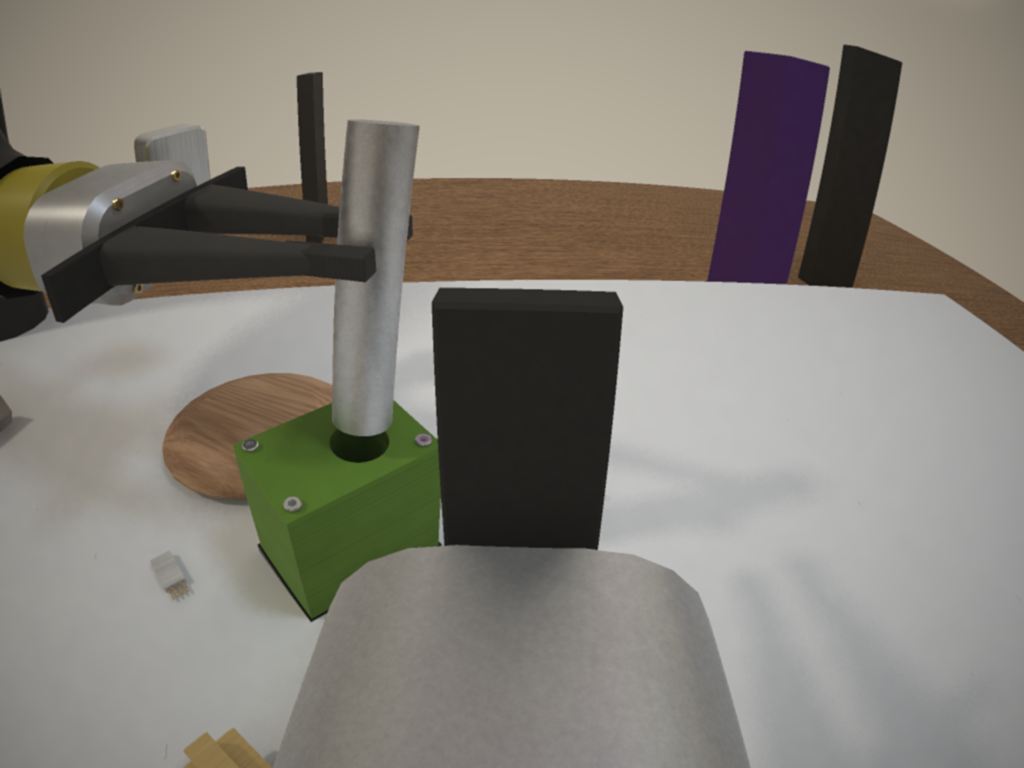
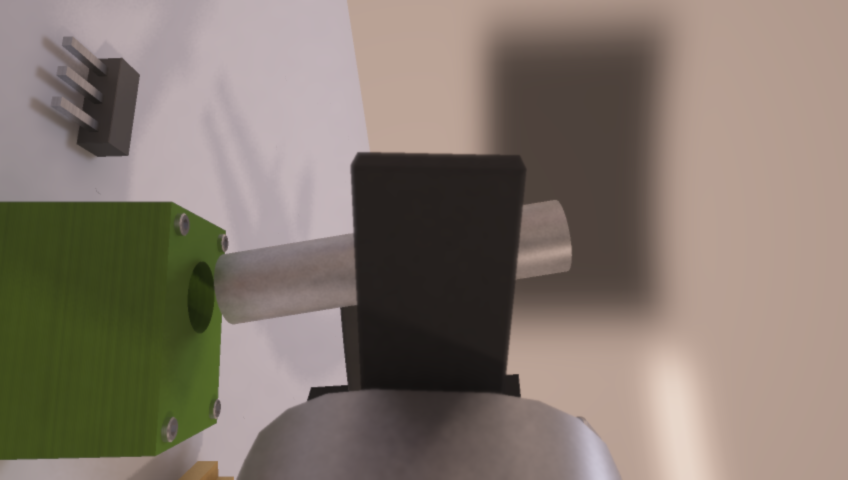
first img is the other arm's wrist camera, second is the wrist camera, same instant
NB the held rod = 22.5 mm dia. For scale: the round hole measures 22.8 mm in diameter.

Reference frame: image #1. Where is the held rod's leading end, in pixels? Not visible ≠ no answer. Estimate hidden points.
(362, 419)
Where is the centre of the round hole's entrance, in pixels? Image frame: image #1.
(359, 441)
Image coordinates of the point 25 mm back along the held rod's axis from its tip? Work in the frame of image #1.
(364, 358)
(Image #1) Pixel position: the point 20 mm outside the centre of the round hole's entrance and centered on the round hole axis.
(356, 399)
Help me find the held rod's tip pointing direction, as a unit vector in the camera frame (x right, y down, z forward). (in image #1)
[-0.15, 0.88, 0.45]
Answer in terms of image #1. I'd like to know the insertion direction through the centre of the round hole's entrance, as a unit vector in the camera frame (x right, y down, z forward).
[-0.12, 0.80, 0.59]
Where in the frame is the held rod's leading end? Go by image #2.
(230, 289)
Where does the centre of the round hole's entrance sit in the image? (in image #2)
(201, 297)
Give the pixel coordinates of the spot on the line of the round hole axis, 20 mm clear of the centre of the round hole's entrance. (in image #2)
(265, 296)
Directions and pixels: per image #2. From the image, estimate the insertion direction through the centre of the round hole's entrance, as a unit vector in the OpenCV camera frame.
[-1.00, 0.01, -0.05]
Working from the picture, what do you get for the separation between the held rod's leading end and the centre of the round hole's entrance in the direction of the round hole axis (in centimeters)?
0.9 cm
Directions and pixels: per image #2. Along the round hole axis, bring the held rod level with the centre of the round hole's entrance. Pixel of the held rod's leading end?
(201, 289)
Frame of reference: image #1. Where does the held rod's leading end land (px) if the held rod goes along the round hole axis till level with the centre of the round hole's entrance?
(363, 437)
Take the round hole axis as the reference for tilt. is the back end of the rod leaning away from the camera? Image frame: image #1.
yes
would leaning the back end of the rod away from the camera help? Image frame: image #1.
no
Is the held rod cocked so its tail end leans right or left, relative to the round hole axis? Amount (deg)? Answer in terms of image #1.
right, 4 degrees
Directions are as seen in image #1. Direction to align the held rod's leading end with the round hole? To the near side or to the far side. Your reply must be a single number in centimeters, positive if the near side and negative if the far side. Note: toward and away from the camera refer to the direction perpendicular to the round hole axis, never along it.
0.2
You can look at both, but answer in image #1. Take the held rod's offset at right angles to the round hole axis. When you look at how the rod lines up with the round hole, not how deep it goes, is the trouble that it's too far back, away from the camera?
Yes
